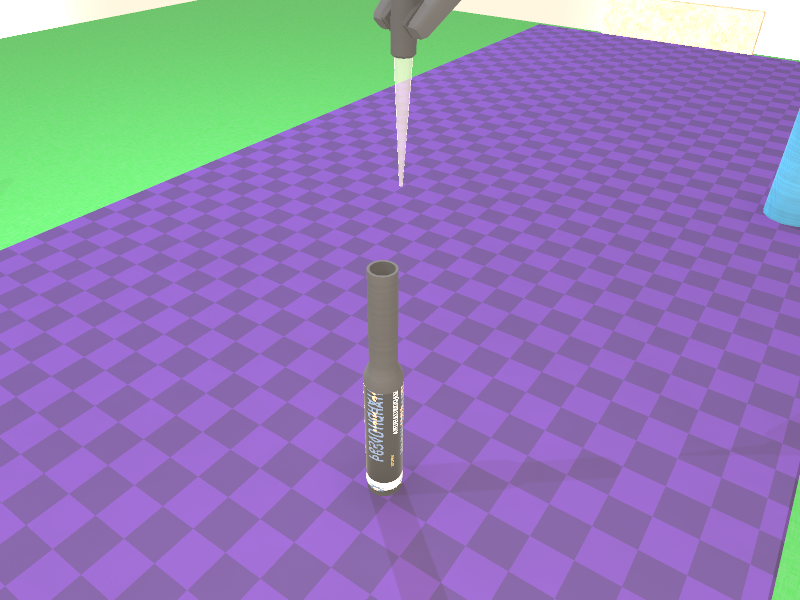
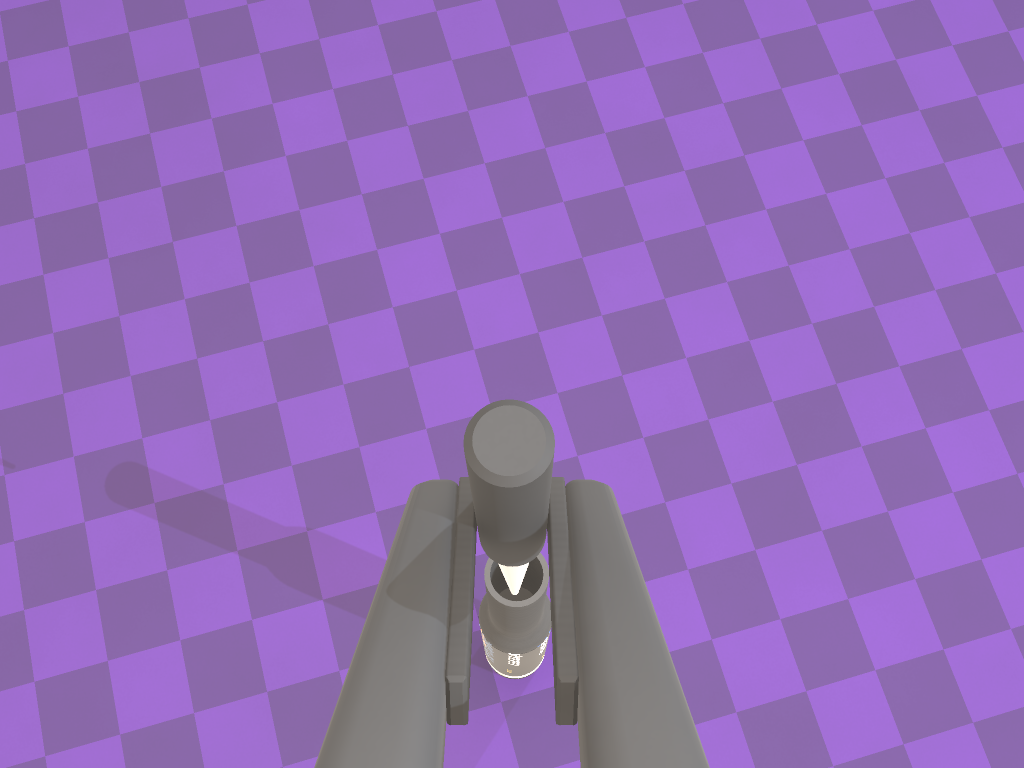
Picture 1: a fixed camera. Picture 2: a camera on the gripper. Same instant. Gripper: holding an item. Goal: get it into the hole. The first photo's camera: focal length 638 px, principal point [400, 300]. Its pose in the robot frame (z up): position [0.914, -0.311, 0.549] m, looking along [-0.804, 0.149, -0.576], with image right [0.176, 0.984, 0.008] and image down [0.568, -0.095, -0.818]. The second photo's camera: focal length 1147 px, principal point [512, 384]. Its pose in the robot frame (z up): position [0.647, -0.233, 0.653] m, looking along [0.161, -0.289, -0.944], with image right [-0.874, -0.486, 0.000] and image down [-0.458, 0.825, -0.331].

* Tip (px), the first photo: [400, 185]
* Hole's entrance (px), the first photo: [382, 268]
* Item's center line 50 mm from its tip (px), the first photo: [403, 67]
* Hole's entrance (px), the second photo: [516, 574]
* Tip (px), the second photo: [514, 591]
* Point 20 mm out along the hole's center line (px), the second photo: [517, 558]
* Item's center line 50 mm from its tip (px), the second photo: [512, 540]
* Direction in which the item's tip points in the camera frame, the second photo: [0.01, 0.33, 0.95]
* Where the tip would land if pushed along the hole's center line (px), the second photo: [514, 618]
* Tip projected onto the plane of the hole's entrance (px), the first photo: [400, 261]
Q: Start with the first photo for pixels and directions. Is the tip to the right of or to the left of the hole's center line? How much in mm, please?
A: Right, 8.2 mm
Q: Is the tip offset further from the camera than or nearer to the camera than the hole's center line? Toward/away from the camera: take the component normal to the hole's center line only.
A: Further
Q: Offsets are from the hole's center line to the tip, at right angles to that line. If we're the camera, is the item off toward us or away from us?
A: away from us
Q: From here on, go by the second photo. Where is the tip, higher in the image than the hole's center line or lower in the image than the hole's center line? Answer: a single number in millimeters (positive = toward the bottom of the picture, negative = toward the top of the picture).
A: 10.0
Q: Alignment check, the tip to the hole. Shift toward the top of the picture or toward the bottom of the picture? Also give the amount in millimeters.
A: Up, 10.0 mm
